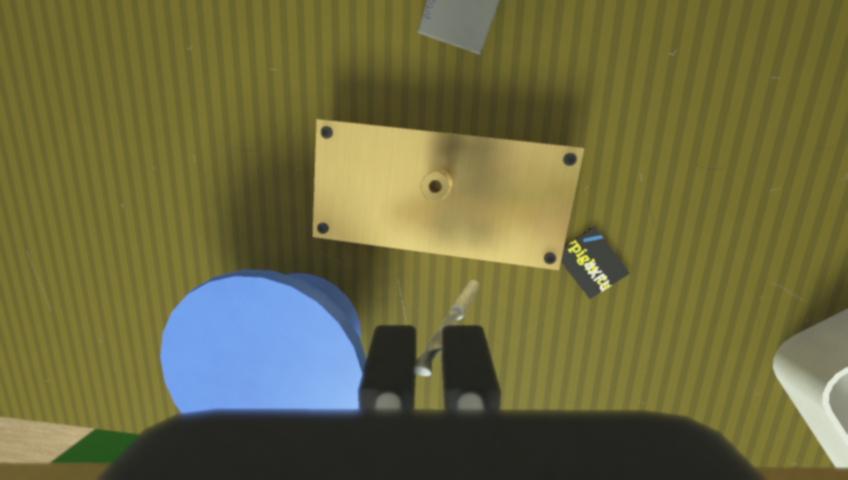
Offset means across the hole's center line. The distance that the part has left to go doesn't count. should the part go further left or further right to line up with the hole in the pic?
further left
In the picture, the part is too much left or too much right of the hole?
Too much right
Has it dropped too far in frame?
Yes
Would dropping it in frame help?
No
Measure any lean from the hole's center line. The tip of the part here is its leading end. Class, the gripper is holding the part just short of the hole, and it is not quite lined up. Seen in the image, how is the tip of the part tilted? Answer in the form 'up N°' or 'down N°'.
down 1.5°
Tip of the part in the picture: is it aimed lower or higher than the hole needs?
lower
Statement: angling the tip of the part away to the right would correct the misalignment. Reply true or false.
false
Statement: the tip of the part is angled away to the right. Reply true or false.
true
